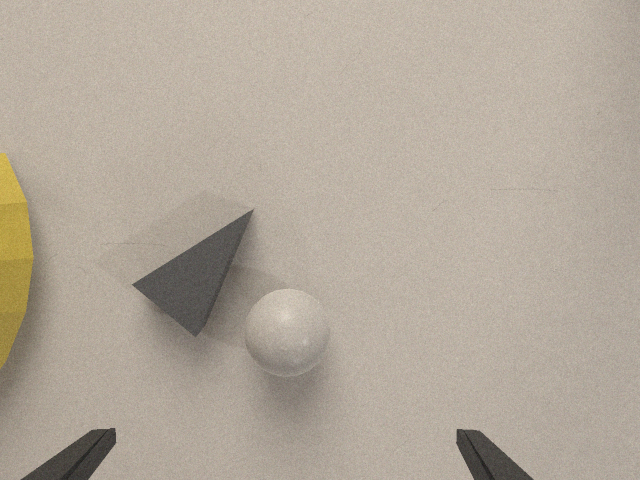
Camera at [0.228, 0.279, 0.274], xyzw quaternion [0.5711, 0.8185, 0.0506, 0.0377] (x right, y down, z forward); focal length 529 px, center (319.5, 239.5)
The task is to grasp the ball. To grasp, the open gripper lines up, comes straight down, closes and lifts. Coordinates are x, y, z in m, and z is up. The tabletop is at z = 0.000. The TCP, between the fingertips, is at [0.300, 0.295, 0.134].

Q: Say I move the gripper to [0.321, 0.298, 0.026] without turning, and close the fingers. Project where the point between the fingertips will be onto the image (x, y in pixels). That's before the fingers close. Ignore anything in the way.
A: [292, 366]

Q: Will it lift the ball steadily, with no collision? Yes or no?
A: No
